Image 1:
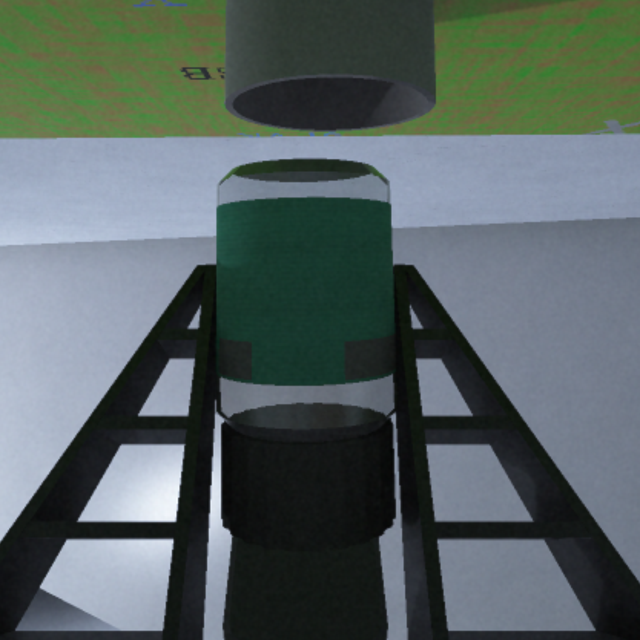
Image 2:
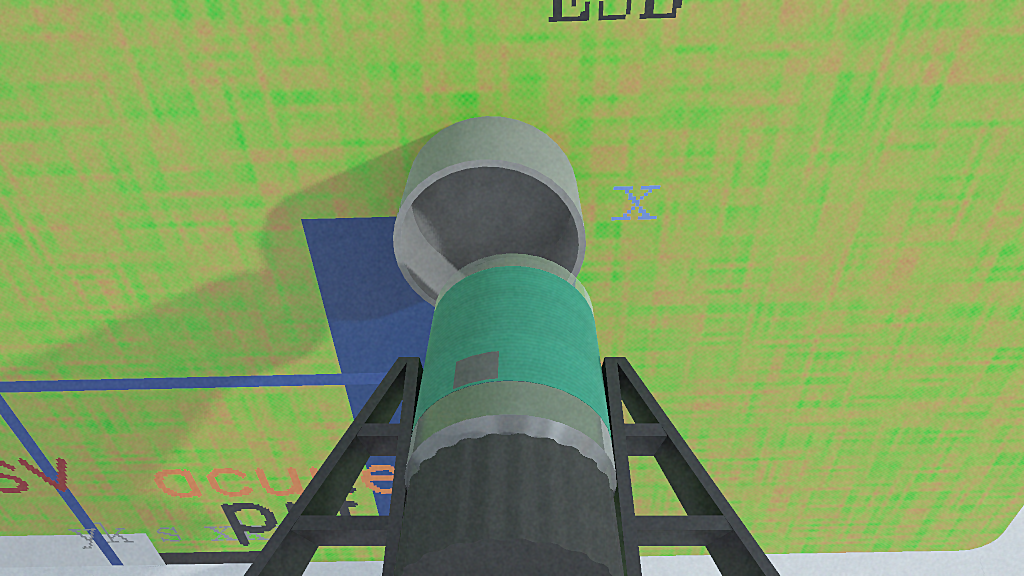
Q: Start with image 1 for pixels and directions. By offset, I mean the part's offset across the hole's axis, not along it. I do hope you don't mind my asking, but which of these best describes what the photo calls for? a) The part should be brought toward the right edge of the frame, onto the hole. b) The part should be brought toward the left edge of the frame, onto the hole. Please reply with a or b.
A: a
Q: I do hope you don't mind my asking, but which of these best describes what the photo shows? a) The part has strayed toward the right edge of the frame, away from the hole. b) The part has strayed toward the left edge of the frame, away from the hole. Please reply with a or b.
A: b
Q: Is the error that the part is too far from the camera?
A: No
